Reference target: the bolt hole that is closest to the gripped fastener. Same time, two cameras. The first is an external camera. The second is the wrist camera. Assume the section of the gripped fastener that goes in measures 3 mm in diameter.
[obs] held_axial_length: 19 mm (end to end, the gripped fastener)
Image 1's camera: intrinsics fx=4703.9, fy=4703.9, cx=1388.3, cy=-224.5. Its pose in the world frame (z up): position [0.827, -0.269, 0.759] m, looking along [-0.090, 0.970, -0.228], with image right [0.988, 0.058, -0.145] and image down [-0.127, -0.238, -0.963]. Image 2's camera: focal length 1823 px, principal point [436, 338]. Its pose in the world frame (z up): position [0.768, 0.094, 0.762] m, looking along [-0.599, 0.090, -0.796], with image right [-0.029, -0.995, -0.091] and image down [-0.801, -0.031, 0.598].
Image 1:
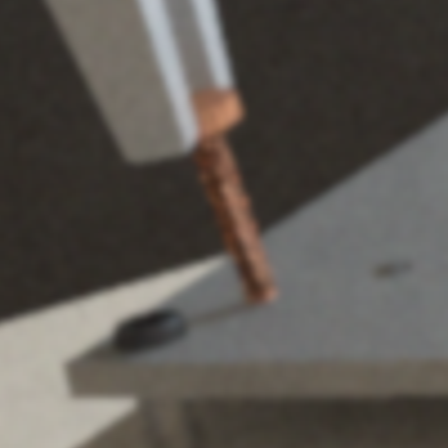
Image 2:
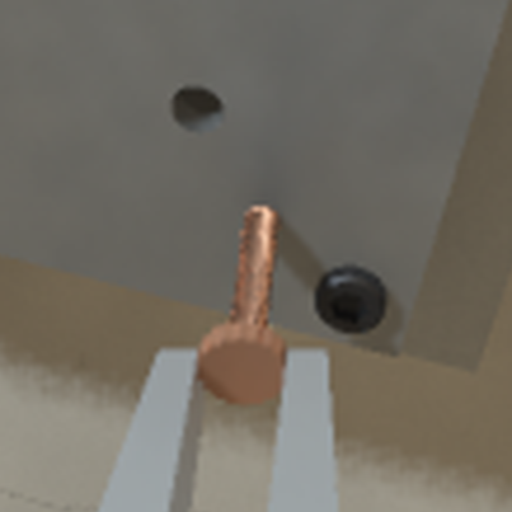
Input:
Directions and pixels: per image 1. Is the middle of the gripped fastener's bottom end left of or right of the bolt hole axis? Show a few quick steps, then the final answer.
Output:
Tip at [262, 297], bolt hole at [388, 270]
Gap along the axis ≈ 0.3 mm
Pushed straight in, it lands at [262, 301]
Its miss has a component of 129.1 px left
Scale that way ≈ 11.42 px/mm
Offset = 129.1 / 11.42 = 11.3 mm
=> Left

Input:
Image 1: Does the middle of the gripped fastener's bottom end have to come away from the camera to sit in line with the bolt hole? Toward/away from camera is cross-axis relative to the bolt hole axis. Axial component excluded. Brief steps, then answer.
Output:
Image 1: tip at [262, 297], bolt hole at [388, 270]
Image 2: tip at [262, 218], bolt hole at [197, 109]
Let g be the gap along the axis, d the offset away from image 1's camera, and s the offset to the right in image 1
s ≈ -11.3 mm
In image 1 it looks 0.0 mm out along the axis: 0.96 g + 0.29 d = 0.0
In image 2 it looks 8.5 mm across the axis (right is positive): -0.72 d - 0.69 s = 8.5
Solving: g = 0.3 mm, d = -1.0 mm
=> Yes
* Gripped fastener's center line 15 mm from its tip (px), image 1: [209, 146]
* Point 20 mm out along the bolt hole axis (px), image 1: [345, 60]
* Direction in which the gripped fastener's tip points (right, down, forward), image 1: [0.25, 0.92, 0.29]
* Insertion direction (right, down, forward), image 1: [0.14, 0.96, 0.23]
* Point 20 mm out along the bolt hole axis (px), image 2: [144, 244]
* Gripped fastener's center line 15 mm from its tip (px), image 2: [246, 336]
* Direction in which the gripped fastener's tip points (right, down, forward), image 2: [0.01, -0.67, 0.74]
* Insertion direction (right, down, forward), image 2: [0.09, -0.60, 0.80]
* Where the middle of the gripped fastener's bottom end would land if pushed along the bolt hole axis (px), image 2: [262, 216]

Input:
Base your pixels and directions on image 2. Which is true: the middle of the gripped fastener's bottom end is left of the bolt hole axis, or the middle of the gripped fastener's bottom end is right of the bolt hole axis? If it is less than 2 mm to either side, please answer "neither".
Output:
Right
